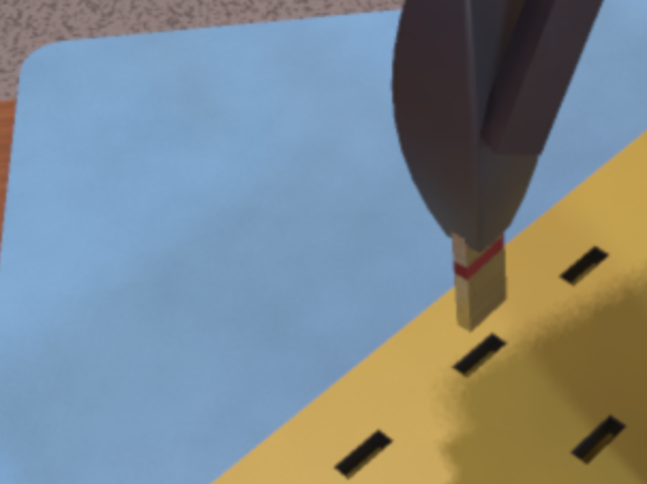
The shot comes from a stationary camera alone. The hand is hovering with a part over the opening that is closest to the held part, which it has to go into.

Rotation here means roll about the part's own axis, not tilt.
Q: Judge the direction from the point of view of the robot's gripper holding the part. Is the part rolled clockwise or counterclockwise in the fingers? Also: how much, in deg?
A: counterclockwise, 25°

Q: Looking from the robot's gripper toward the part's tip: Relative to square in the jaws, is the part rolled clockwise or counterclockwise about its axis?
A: counterclockwise

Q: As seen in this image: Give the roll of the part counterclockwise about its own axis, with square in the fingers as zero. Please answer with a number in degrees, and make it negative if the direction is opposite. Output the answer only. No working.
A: 25

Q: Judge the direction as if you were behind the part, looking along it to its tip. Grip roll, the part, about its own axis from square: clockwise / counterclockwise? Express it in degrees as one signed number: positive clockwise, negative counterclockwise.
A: -25
